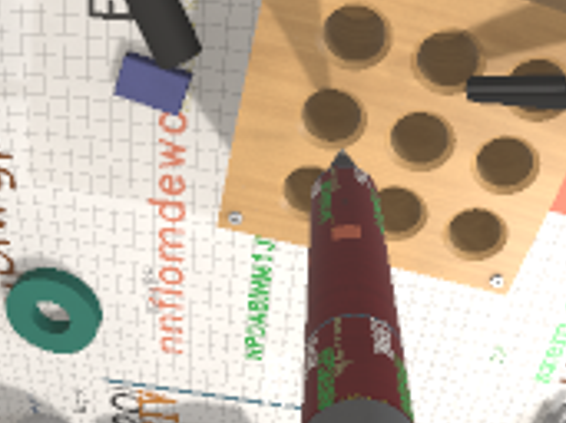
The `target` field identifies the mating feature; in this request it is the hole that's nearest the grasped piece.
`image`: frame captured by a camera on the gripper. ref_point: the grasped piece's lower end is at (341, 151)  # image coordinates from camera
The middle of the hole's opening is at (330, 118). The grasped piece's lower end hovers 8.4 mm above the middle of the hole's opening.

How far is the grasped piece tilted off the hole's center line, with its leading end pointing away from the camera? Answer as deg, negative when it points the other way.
12
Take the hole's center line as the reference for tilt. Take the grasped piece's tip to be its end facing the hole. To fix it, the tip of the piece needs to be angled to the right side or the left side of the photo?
It needs to be angled to the right side.
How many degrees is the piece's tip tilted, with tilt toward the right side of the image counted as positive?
-3°
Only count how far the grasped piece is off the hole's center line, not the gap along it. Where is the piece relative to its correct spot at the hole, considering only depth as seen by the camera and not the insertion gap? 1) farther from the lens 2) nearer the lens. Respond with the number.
1
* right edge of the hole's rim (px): (360, 122)
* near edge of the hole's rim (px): (334, 92)
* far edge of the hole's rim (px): (327, 144)
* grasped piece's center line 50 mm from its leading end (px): (345, 217)
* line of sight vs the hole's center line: 27°
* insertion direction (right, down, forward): [0.06, -0.72, 0.69]
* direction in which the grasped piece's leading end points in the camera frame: [-0.02, -0.57, 0.82]
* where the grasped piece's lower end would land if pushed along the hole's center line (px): (343, 138)
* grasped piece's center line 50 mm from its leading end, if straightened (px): (329, 254)
